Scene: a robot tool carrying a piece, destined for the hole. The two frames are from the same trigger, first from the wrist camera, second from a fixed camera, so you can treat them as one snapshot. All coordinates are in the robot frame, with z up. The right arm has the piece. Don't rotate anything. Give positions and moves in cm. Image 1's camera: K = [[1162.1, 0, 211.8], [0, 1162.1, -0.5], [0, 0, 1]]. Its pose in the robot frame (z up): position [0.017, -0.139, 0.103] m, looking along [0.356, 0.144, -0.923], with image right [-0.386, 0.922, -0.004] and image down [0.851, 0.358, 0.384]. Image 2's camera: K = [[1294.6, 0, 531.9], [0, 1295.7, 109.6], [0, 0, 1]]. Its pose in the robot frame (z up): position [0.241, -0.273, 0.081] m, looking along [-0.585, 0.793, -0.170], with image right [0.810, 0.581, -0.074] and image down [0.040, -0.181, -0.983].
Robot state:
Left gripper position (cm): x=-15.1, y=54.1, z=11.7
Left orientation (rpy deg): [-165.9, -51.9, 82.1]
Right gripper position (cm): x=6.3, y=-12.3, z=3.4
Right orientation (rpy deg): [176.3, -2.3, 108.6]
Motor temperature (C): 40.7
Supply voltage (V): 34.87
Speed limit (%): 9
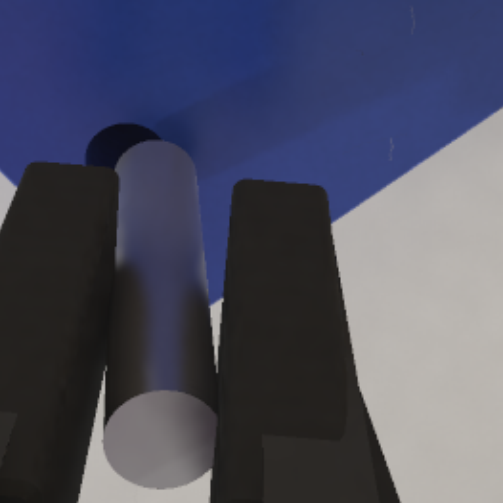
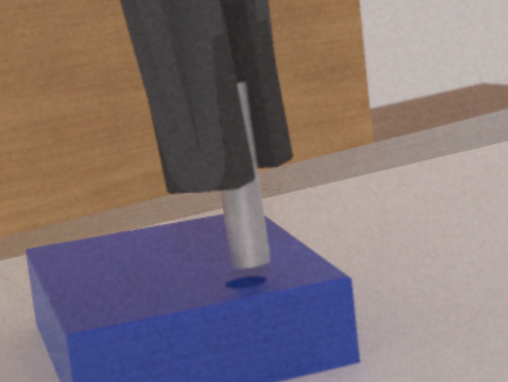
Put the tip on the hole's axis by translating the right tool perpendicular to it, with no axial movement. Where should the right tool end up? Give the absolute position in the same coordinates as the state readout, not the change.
x=6.4, y=-12.5, z=3.4

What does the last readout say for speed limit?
9%

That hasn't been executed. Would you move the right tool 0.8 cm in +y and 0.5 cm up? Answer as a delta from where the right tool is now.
x=0.0, y=0.8, z=0.5
